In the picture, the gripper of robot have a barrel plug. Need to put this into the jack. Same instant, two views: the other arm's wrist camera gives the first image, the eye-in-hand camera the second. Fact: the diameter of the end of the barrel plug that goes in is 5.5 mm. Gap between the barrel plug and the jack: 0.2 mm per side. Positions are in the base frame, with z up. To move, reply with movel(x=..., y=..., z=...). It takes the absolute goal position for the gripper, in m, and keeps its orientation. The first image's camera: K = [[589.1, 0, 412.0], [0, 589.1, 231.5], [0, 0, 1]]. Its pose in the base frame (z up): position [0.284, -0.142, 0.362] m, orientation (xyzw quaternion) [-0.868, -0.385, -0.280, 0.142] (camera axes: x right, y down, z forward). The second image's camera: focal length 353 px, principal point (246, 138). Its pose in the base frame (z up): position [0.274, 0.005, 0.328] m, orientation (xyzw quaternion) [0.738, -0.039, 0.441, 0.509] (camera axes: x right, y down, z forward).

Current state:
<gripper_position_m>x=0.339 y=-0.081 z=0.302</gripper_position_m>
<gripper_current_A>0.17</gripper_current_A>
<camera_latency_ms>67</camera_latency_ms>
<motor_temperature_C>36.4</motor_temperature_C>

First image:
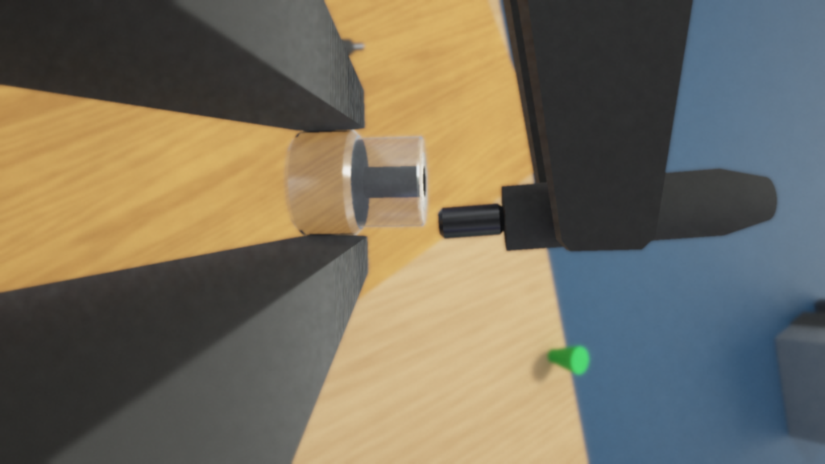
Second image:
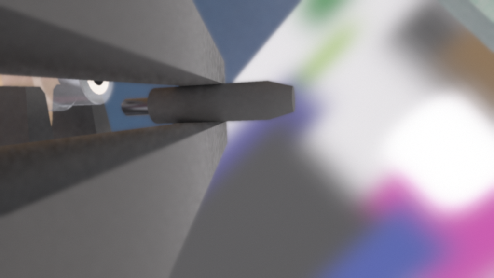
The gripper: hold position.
movel(x=0.339, y=-0.081, z=0.302)
